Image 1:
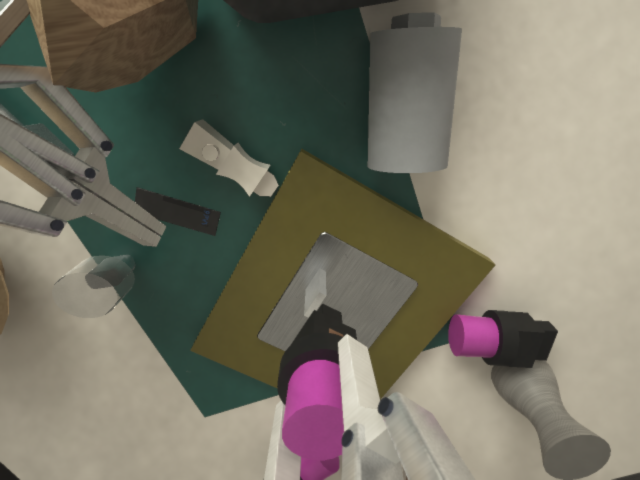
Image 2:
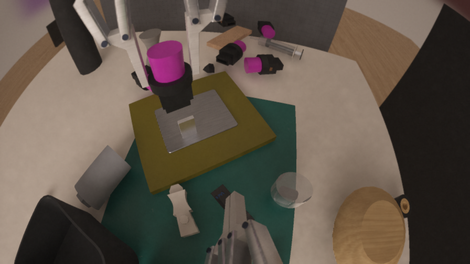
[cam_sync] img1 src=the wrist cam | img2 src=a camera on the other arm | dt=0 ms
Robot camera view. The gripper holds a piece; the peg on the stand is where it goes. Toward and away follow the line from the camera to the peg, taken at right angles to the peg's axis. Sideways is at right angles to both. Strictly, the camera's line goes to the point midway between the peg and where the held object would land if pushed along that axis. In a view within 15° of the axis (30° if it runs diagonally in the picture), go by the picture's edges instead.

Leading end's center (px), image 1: (319, 325)
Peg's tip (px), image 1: (315, 305)
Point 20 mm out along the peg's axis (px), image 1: (314, 327)
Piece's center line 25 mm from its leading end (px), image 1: (319, 360)
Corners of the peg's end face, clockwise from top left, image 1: (319, 292), (326, 295), (310, 318), (303, 315)
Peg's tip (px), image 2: (185, 119)
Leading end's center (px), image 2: (177, 105)
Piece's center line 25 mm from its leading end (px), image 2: (172, 86)
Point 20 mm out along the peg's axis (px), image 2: (182, 106)
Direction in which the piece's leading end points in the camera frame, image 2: [-0.06, 0.56, 0.82]
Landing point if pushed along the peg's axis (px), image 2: (181, 120)
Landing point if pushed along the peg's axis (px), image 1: (319, 299)
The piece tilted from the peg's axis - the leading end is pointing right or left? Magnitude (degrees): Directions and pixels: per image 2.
0 degrees
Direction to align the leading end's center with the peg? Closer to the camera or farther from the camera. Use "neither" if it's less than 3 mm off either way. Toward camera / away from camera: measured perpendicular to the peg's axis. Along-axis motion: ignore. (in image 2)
neither
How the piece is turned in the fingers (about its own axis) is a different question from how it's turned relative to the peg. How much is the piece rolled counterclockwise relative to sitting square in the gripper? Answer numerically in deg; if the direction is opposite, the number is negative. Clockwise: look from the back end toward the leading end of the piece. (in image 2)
8
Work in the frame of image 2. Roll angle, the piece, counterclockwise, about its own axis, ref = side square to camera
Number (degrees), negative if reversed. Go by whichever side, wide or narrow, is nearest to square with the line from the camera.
7
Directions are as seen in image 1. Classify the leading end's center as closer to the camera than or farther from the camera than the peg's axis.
Closer
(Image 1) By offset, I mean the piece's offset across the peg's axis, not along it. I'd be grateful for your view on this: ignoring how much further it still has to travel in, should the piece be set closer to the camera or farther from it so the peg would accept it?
farther
